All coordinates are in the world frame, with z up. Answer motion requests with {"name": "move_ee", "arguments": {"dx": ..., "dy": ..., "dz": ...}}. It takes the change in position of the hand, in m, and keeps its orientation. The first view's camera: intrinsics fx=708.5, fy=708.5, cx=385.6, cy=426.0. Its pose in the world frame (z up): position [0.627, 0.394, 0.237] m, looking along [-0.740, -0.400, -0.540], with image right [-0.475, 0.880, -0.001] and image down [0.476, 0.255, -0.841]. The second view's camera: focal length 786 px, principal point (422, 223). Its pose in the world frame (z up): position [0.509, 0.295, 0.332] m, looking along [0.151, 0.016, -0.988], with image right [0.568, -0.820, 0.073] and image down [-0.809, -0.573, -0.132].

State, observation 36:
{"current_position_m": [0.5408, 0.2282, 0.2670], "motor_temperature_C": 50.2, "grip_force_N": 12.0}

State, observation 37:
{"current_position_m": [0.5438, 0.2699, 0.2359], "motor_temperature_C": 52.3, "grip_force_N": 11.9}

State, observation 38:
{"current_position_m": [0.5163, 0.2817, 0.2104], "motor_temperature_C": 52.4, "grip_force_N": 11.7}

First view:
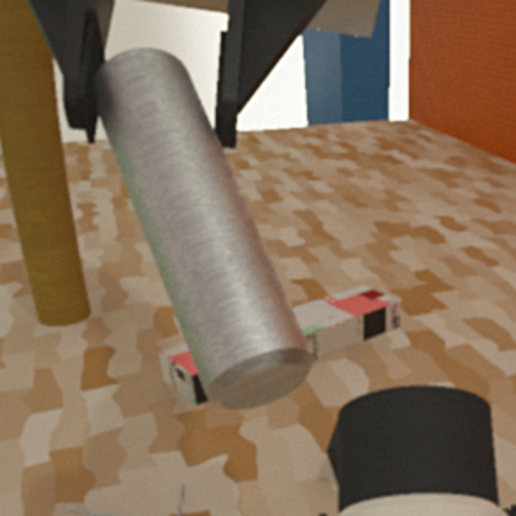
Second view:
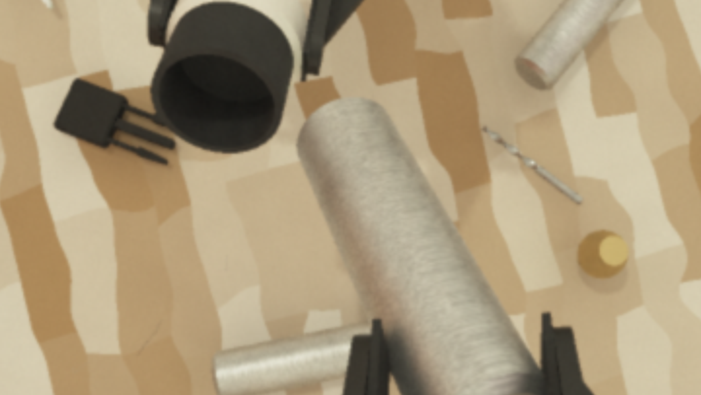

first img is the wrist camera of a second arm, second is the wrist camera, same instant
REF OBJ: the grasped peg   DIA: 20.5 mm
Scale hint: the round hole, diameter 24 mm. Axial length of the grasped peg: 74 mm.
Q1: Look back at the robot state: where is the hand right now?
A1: [0.5163, 0.2817, 0.2104]
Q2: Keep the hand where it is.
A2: {"name": "move_ee", "arguments": {"dx": 0.0000, "dy": 0.0000, "dz": 0.0000}}
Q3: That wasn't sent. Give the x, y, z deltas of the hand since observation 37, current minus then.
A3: [-0.0275, 0.0118, -0.0255]
